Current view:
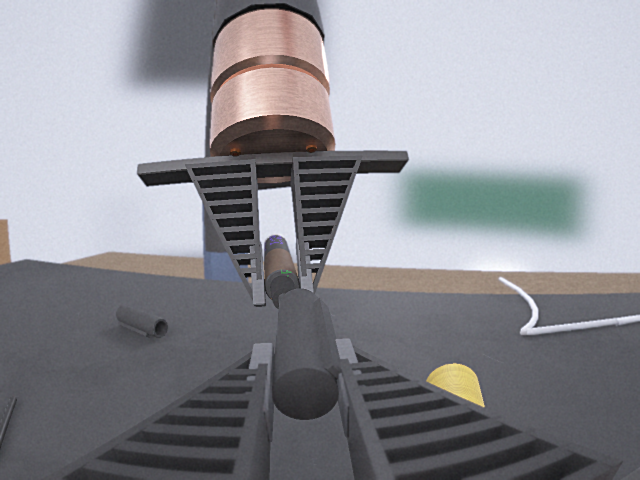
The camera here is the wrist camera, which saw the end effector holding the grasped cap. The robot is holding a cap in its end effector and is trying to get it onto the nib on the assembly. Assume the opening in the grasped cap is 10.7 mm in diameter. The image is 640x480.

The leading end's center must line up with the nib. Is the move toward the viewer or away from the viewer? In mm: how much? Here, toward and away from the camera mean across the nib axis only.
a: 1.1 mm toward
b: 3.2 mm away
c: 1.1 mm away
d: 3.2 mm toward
c
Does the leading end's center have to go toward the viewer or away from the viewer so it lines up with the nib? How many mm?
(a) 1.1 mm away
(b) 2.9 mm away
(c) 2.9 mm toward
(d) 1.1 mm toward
a
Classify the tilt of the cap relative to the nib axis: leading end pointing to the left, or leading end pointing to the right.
Right
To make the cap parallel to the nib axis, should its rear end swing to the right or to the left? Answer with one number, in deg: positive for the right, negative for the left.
5
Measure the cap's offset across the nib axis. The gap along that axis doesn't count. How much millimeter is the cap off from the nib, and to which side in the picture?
4.7 mm to the right
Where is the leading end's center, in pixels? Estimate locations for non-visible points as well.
(299, 307)
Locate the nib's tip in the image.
(286, 309)
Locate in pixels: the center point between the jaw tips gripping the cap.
(302, 356)
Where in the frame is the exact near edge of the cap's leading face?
(295, 288)
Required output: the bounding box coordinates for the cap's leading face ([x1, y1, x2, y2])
[278, 288, 320, 326]
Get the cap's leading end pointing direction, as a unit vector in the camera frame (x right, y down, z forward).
[-0.08, -0.21, 0.98]
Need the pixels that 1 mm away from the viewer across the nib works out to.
2.6
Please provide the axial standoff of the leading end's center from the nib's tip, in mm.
3.8
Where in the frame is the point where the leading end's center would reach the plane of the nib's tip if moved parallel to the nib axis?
(298, 303)
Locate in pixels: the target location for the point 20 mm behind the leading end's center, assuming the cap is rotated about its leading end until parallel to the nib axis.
(307, 334)
